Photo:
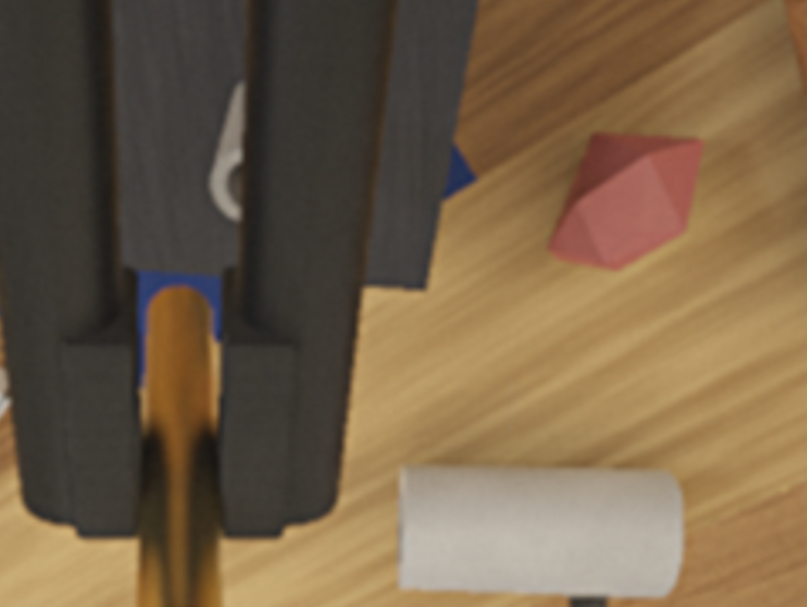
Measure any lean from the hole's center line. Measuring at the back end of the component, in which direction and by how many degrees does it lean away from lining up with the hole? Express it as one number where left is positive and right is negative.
-7°
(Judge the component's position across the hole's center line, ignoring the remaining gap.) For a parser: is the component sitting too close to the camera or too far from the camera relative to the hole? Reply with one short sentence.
It is too far from the camera.
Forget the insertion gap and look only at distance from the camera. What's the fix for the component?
Move it toward the camera.
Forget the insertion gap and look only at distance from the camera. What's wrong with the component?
Too far from the camera.
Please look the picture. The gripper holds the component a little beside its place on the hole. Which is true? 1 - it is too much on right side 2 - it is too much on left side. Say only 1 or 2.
2
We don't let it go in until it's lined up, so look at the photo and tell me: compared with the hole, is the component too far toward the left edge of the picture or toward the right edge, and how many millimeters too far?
Toward the left edge, 6 mm
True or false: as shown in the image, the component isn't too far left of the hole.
False
